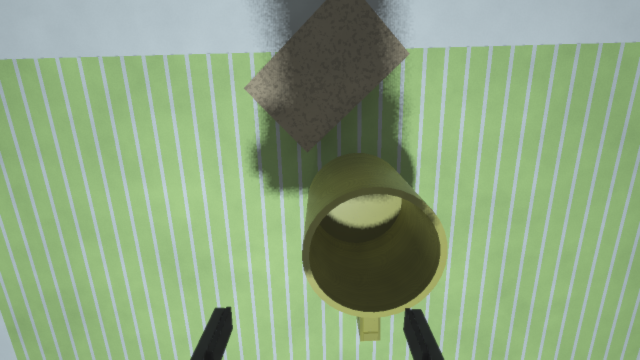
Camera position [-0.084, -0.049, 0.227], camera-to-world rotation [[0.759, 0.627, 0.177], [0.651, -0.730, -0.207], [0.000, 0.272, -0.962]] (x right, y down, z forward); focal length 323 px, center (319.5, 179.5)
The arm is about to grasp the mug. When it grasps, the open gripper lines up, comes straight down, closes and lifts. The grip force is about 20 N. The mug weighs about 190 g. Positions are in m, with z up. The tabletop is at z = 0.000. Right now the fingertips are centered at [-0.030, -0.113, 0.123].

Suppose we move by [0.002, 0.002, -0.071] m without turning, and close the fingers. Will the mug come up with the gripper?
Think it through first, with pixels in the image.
Open fingertips: [268, 235] and [378, 236]
Their height above the table: 0.052 m
Way in: clear.
The fingers overlap it by 0.031 m from their tips.
Width at the pads: 0.003 m
Once gripped, the pads press on it about 10° from head-on.
Weight: about 190 g
Center of mass: [362, 228], 0.034 m horizontally from the middle of where it's gripped
The pads can hold that.
Answer: Yes
